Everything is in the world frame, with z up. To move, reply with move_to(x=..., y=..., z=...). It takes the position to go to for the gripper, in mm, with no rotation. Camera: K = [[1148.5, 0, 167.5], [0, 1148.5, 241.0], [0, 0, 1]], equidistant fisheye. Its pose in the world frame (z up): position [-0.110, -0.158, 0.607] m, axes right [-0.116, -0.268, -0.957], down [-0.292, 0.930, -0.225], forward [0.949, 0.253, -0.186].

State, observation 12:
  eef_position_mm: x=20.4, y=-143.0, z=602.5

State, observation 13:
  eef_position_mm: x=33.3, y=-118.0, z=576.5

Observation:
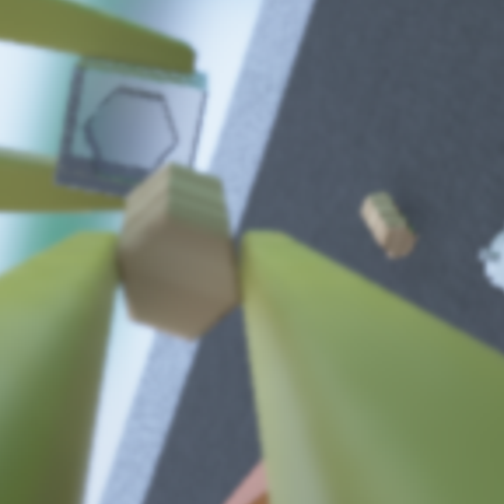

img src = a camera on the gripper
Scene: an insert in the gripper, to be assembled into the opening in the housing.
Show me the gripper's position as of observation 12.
x=20.4, y=-143.0, z=602.5
